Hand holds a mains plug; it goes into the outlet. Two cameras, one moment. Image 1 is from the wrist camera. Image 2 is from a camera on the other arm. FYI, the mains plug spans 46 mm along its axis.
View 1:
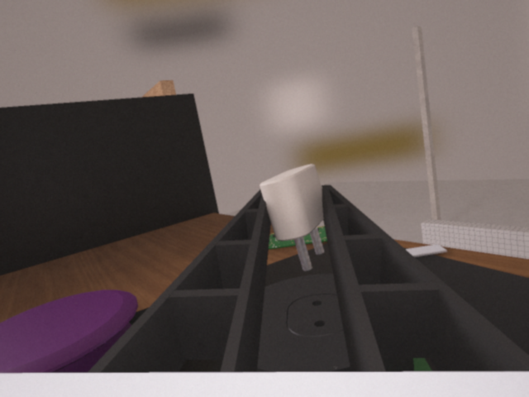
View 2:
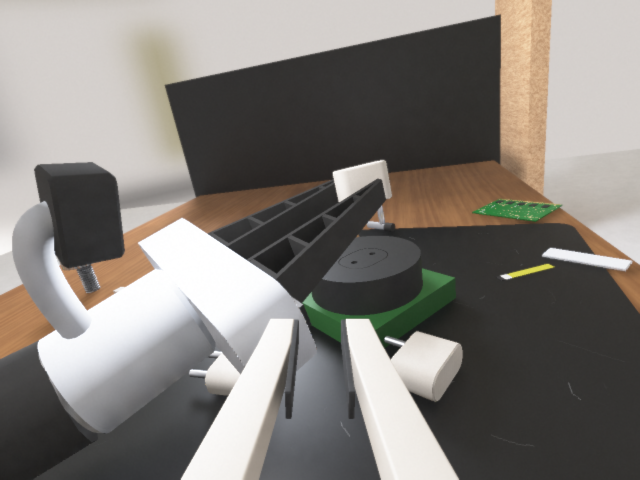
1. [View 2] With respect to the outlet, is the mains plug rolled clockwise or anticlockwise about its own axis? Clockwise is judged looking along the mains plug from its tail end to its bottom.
Clockwise
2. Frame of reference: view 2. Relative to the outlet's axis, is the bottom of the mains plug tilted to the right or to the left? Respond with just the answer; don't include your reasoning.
Right
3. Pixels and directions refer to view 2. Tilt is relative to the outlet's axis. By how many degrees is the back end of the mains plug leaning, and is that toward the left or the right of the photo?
4°, toward the left.
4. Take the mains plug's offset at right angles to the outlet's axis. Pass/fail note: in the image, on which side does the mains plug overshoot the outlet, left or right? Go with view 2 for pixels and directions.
Right
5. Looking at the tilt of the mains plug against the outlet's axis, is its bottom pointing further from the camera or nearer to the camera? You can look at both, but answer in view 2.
Nearer
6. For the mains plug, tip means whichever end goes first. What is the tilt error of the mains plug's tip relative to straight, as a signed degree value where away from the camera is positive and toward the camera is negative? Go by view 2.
-5°
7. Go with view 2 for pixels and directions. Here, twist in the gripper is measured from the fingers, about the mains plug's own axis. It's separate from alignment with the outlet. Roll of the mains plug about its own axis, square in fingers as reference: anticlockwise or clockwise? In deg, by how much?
Clockwise, 23°
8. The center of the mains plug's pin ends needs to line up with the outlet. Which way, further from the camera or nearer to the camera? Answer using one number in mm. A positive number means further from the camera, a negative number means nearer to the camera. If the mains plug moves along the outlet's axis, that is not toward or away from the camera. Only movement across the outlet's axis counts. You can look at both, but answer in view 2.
-4.6
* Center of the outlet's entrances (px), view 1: (318, 312)
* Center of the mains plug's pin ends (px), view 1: (314, 261)
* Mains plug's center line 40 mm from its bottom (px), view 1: (291, 184)
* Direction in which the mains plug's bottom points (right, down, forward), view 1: [0.29, 0.95, 0.13]
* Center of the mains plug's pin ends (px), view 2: (370, 226)
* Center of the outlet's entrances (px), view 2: (363, 257)
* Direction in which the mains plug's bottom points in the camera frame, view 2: [0.22, 0.95, 0.23]
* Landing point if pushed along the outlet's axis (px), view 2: (374, 254)
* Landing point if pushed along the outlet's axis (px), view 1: (321, 302)
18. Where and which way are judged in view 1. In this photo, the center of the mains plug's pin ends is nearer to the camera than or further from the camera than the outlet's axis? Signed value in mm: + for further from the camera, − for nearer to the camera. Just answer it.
9.4
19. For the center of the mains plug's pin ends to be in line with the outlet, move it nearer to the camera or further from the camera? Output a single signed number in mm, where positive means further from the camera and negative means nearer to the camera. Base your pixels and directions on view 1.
-9.4
